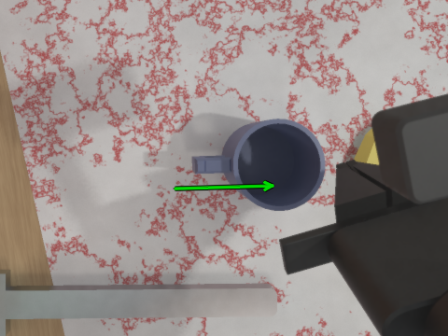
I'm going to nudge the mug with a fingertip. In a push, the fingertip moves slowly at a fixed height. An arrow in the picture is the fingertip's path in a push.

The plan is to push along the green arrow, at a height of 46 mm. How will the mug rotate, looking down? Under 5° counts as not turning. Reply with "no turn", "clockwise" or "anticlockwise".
anticlockwise
